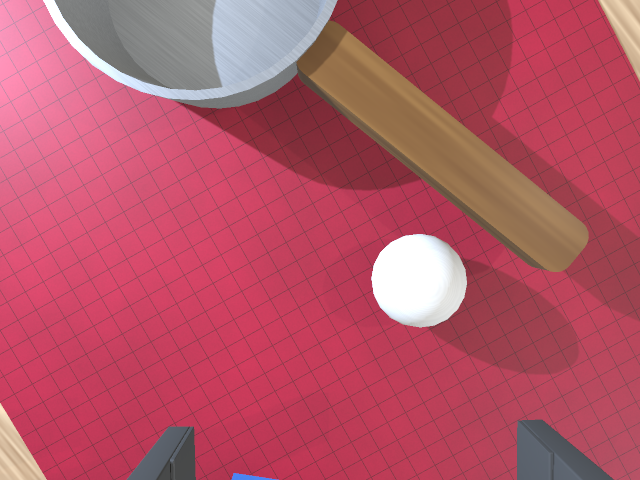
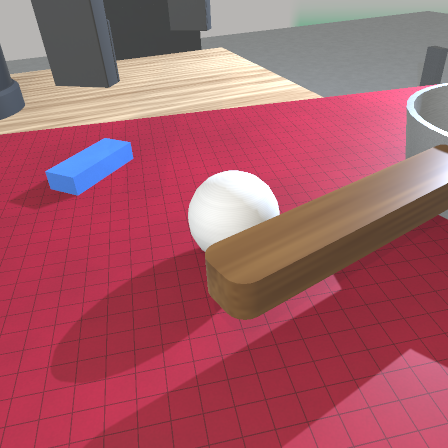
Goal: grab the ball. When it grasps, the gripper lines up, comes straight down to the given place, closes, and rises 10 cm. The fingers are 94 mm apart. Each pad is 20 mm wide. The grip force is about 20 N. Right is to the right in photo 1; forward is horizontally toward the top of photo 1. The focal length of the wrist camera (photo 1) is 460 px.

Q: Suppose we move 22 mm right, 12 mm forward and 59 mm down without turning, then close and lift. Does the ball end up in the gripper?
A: No

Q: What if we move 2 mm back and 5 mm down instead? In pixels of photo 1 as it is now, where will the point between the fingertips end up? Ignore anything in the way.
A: (354, 453)

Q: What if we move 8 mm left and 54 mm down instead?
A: (324, 388)
